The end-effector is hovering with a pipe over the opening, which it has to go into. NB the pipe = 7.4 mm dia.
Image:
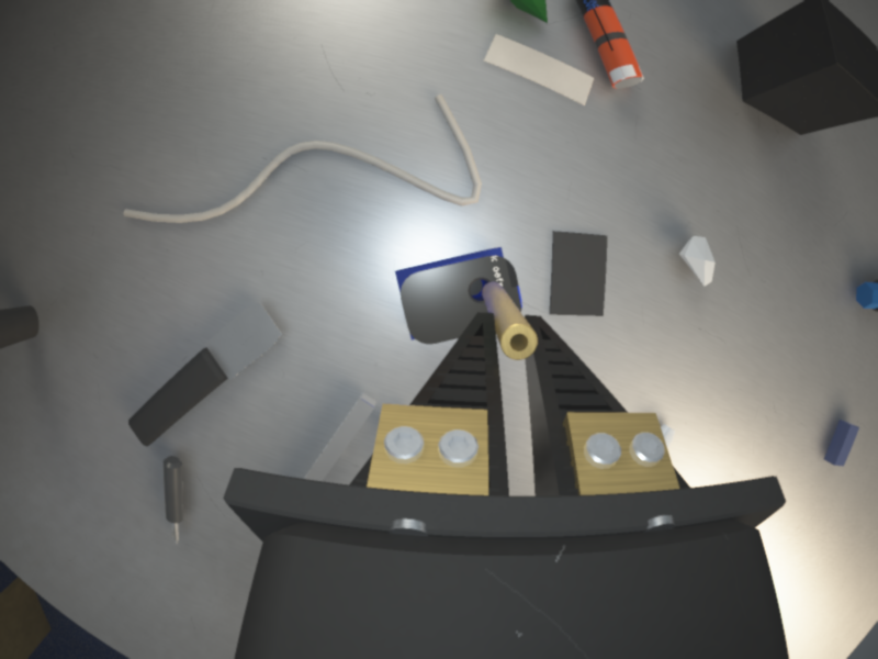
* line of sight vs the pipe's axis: 11°
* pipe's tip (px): (493, 292)

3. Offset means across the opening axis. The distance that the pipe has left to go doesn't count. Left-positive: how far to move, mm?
2.8 mm

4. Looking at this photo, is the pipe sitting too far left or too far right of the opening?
It's sitting too far right.
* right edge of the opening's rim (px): (491, 290)
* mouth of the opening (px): (481, 290)
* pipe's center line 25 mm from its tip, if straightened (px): (508, 300)
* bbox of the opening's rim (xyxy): [470, 279, 491, 301]
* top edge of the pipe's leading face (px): (493, 281)

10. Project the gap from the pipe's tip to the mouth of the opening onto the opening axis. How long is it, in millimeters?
Hard to tell from nearly end-on: about 5 to 20 mm. A look from the side would settle it.
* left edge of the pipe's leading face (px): (482, 292)
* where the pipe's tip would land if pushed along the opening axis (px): (488, 290)

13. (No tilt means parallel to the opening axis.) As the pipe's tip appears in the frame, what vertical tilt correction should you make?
Tip tilted down
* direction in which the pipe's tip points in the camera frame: [0.04, -0.25, 0.97]
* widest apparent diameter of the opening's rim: 22 px
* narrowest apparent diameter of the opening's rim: 22 px
